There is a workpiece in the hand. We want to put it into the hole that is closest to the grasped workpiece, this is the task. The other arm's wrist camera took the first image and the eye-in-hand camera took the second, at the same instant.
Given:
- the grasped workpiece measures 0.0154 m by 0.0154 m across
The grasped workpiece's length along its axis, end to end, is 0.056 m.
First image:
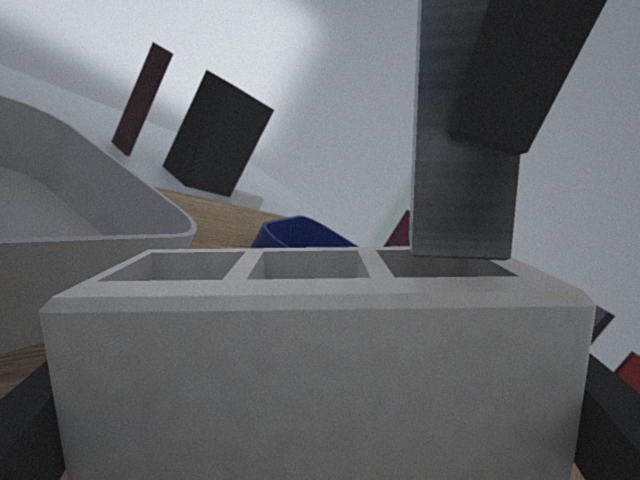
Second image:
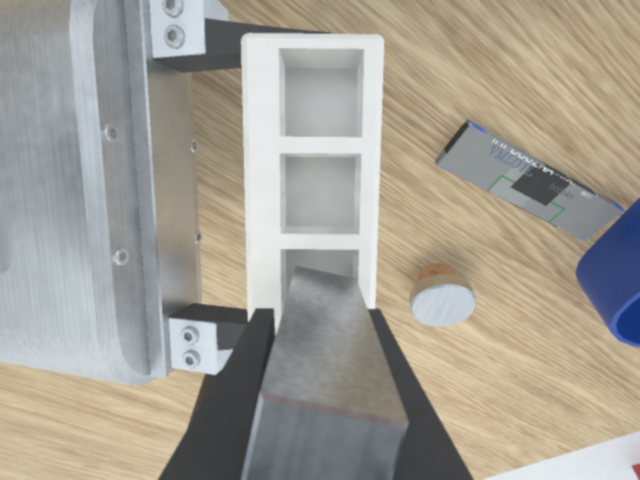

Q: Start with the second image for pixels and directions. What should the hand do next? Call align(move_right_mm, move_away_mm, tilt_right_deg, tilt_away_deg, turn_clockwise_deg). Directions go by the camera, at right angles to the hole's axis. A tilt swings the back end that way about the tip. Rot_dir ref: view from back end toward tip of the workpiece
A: align(0.0, -2.8, 0, 0, -12)

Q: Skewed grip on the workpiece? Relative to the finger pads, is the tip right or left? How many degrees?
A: 0°

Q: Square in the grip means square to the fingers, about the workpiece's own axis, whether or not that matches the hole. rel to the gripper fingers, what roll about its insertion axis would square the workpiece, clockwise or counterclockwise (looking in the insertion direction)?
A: counterclockwise

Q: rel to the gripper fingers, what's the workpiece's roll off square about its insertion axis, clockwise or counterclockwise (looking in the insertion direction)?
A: clockwise
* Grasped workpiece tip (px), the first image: x=453, y=249
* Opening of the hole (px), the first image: x=437, y=261
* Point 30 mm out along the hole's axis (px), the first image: x=446, y=89
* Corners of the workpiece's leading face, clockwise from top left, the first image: x=411, y=240, x=485, y=242, x=505, y=260, x=414, y=257
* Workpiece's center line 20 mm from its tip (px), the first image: x=460, y=136
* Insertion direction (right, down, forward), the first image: [0.01, 0.98, 0.19]
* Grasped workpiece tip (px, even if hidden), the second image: x=319, y=300
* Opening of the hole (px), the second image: x=319, y=287
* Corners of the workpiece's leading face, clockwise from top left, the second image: x=297, y=267, x=353, y=279, x=340, y=332, x=285, y=321
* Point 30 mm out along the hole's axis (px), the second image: x=319, y=336
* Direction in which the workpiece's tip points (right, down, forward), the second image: [0.00, -0.16, 0.99]
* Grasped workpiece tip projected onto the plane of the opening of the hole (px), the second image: x=319, y=297
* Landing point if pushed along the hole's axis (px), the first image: x=452, y=261
